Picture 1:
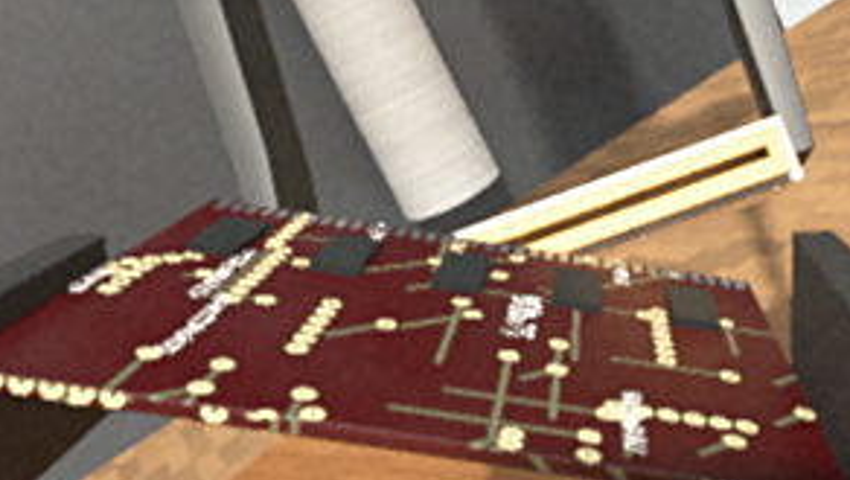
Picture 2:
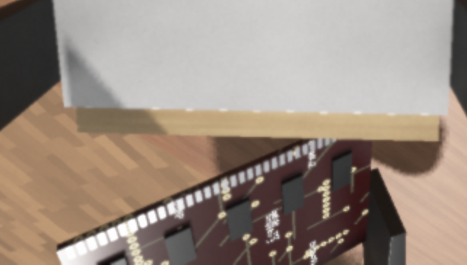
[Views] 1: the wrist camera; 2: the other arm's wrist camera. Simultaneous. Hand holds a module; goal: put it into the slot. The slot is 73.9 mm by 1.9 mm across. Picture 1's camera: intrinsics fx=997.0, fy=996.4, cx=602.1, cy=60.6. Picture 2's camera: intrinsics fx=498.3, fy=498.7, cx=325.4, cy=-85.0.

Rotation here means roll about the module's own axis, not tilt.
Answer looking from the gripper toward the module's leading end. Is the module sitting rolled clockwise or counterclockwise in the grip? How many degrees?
9° clockwise
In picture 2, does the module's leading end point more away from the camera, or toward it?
toward
